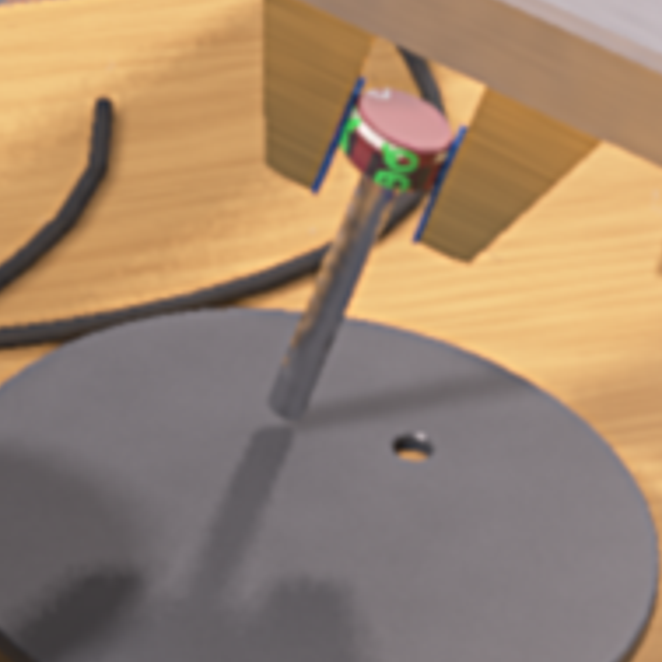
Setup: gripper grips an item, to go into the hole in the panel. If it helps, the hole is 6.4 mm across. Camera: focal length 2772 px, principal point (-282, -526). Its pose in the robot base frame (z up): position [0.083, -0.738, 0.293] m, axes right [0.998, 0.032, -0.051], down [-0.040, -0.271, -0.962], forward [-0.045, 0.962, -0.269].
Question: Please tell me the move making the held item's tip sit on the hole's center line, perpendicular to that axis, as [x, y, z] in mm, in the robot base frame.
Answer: [19.2, -6.3, 0.0]
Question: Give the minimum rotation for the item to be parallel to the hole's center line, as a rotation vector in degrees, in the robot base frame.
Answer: [-7, -17, 0]
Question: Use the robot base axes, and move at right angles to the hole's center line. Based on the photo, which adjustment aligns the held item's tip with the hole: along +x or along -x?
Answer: +x
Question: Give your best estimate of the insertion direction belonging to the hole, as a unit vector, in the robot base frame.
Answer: [0.00, 0.00, -1.00]
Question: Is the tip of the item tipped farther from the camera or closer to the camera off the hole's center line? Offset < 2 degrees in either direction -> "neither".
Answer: farther
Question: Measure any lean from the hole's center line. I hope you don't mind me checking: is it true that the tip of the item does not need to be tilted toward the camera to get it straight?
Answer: No
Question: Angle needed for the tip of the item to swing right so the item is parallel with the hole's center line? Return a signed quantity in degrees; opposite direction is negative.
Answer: 18
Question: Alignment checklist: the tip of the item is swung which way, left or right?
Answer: left
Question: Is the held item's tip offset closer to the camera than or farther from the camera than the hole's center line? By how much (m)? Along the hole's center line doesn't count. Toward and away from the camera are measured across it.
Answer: 0.003 m farther
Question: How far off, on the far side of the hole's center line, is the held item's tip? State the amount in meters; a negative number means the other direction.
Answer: 0.003
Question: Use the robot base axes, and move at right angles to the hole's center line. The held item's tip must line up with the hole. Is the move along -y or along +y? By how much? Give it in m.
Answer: 0.006 m -y
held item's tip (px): (285, 406)
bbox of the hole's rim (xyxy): [392, 434, 432, 458]
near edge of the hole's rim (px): (412, 458)
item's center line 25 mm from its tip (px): (335, 287)
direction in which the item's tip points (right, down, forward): [-0.24, 0.89, 0.39]
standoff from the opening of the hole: 0.004 m
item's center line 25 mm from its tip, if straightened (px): (285, 270)
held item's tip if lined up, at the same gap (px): (412, 427)
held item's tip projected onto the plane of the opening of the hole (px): (285, 425)
